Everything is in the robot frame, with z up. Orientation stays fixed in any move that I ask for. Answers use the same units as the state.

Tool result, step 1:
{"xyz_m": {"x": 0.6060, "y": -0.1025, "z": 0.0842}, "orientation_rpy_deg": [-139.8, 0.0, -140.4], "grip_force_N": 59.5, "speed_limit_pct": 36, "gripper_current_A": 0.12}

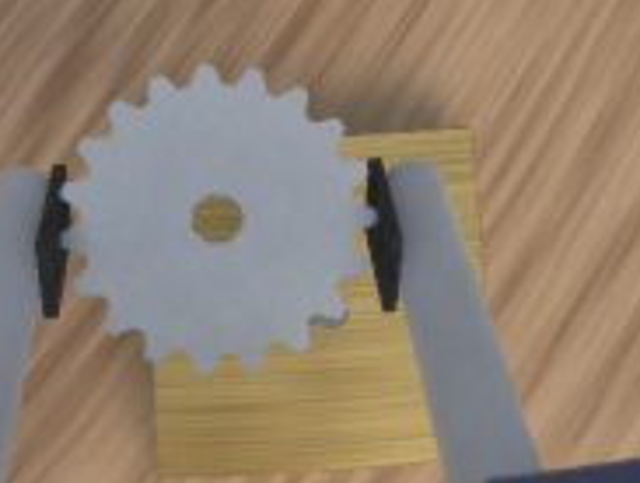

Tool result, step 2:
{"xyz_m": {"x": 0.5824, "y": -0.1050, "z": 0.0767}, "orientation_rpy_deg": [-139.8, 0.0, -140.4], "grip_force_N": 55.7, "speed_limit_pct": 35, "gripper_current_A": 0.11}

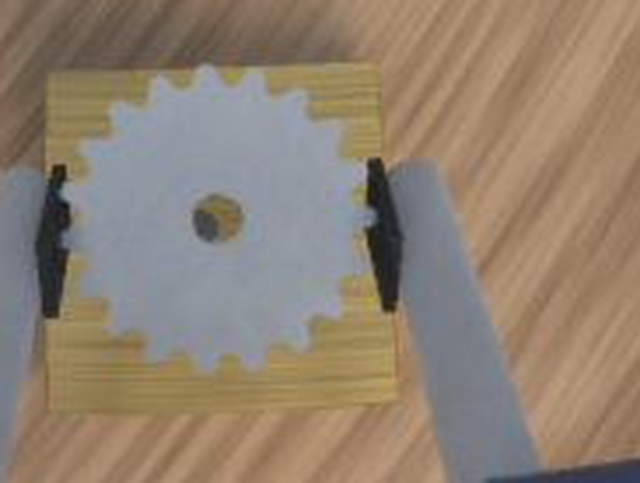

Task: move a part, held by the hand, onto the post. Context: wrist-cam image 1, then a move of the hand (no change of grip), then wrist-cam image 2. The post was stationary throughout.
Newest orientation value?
[-139.8, 0.0, -140.4]
